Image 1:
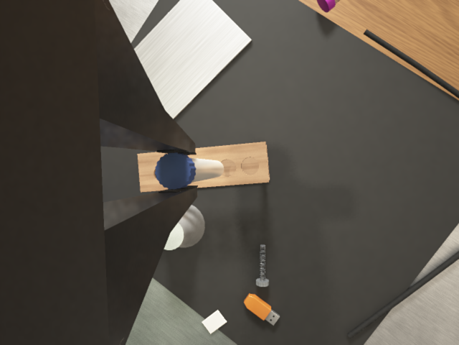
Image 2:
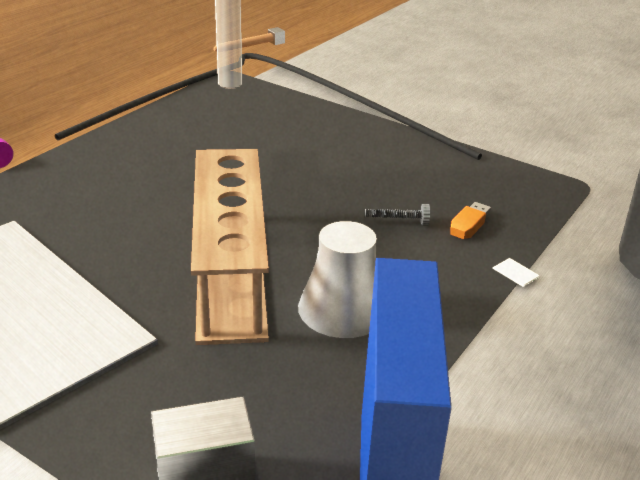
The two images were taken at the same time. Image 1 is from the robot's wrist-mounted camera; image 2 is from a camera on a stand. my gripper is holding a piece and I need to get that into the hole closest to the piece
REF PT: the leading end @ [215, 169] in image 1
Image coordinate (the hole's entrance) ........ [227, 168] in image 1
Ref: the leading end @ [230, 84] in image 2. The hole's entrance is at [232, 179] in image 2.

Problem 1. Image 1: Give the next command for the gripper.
It's lined up and straight, so slide it straight in.

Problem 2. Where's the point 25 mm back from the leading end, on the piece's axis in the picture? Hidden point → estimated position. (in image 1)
[209, 169]

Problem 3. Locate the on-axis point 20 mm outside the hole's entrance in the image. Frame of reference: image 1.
[224, 168]

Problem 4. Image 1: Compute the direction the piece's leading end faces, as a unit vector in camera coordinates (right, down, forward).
[0.13, 0.00, 0.99]

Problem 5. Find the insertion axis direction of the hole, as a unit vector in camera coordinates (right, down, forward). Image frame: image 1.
[0.14, 0.00, 0.99]

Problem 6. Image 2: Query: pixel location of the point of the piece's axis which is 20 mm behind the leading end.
[229, 50]

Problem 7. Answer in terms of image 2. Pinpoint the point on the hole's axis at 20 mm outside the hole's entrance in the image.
[231, 150]

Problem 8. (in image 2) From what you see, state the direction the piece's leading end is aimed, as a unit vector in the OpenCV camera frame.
[-0.04, 0.83, 0.55]

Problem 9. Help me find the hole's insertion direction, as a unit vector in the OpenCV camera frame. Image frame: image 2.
[-0.04, 0.83, 0.55]

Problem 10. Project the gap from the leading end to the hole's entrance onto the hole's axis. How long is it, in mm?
61.5 mm

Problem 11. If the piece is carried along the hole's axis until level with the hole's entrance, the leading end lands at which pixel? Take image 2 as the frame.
[232, 179]

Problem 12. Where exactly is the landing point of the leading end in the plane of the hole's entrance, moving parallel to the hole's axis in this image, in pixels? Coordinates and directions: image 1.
[227, 168]
